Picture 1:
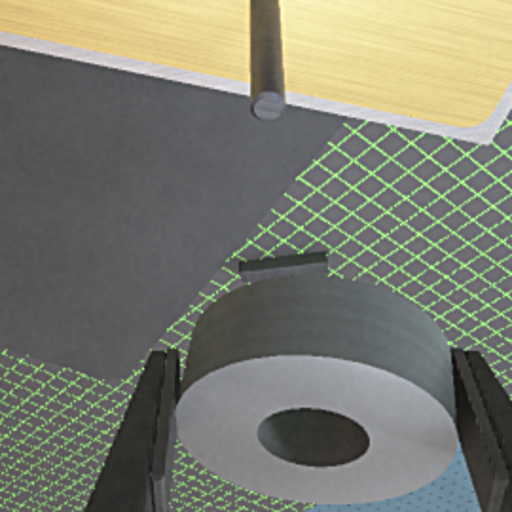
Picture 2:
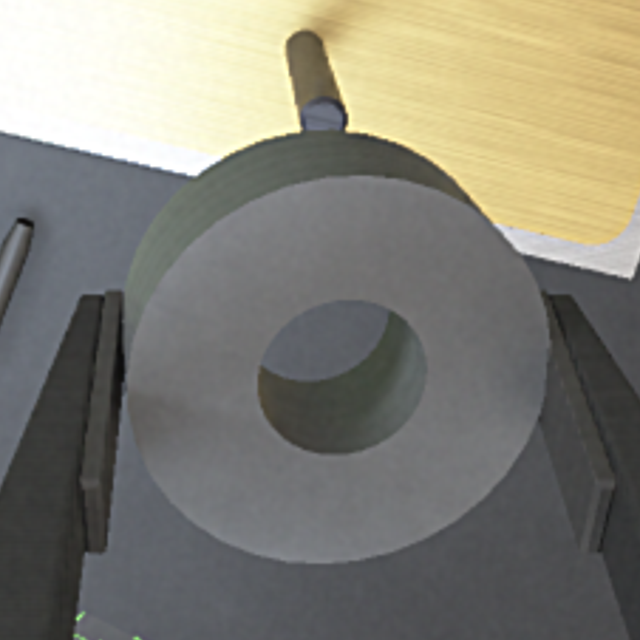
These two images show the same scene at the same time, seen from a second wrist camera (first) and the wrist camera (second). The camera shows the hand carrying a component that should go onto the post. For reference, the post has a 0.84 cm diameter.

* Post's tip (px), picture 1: (268, 109)
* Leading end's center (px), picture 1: (318, 359)
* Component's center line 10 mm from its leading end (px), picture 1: (314, 412)
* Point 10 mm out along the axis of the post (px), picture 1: (269, 136)
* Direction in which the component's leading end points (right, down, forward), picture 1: [0.12, -0.69, 0.71]
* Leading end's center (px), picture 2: (314, 311)
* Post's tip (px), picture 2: (324, 121)
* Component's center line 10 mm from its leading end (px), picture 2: (333, 355)
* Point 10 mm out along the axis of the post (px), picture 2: (329, 140)
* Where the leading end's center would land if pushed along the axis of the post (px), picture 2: (283, 123)
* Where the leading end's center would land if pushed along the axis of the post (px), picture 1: (298, 107)
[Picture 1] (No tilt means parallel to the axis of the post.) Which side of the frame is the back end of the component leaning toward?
Left
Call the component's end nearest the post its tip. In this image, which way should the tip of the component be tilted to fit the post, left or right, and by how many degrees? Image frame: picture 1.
Left, 7 degrees
